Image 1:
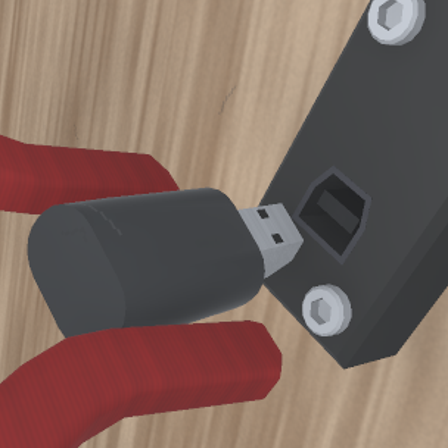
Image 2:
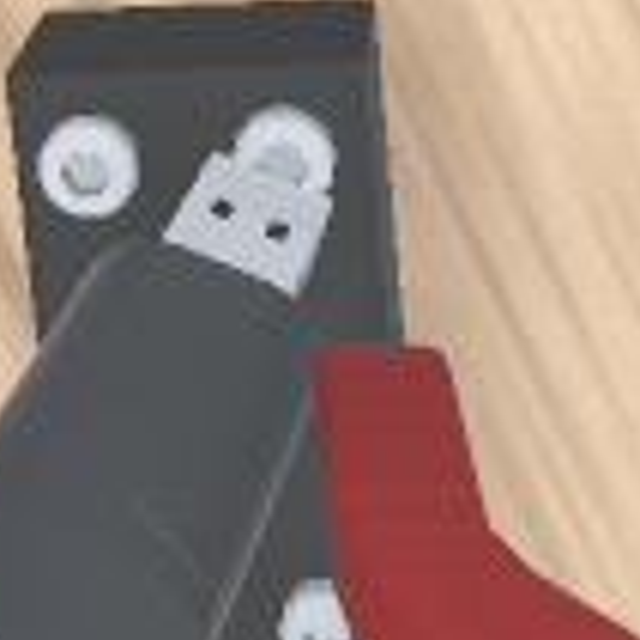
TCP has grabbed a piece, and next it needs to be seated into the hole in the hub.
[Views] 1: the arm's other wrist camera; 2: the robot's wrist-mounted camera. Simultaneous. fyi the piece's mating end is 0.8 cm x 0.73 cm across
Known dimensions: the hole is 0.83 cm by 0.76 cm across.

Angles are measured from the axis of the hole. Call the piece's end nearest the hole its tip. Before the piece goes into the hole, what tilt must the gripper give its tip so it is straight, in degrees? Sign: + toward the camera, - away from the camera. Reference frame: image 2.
-6°
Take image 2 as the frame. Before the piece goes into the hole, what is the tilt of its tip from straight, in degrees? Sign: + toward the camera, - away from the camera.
+6°
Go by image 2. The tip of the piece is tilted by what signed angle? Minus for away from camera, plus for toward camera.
+6°
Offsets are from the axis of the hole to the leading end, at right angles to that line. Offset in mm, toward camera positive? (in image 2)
8 mm
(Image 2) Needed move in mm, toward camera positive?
-8 mm
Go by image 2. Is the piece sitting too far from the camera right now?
No
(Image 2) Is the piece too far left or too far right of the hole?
right
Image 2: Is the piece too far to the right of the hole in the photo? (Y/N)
Y
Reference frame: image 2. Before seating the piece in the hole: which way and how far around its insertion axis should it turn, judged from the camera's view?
counterclockwise 21°
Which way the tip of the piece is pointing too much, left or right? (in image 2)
It points too much to the right.
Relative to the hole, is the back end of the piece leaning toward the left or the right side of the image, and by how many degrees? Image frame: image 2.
Toward the left side, 8 degrees
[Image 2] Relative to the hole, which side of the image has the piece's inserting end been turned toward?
Right
